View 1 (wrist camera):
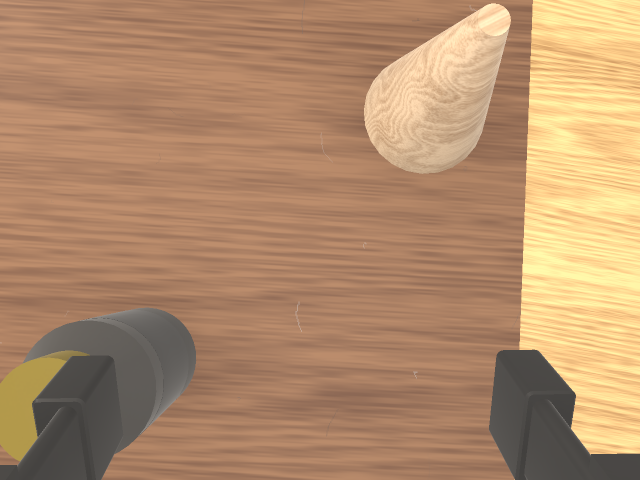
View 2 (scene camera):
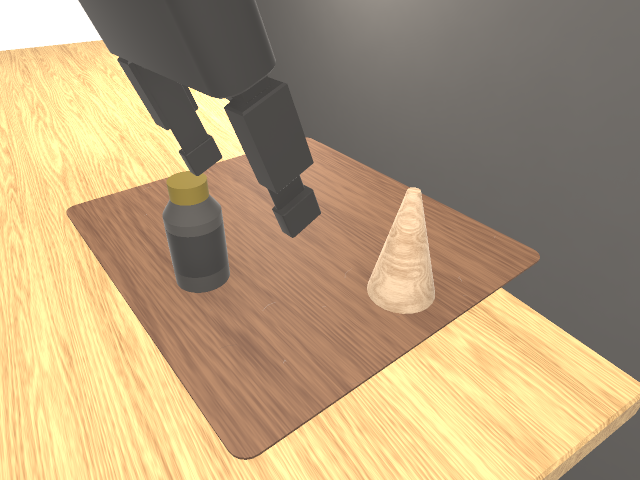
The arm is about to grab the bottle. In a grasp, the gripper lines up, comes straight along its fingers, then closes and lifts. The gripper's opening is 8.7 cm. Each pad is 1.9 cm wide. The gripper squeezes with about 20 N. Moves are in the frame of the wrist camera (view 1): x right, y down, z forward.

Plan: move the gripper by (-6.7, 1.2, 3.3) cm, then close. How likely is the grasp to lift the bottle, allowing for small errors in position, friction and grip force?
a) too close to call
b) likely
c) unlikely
b

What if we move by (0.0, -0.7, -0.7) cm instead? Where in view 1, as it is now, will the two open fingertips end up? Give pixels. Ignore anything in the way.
(107, 373) and (501, 367)

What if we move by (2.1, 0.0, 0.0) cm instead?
(209, 399) and (580, 393)

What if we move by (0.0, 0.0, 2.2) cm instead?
(149, 374) and (466, 370)

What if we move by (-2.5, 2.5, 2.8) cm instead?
(67, 458) and (373, 452)

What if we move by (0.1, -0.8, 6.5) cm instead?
(191, 322) and (437, 319)

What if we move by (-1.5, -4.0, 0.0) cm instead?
(53, 227) and (427, 224)
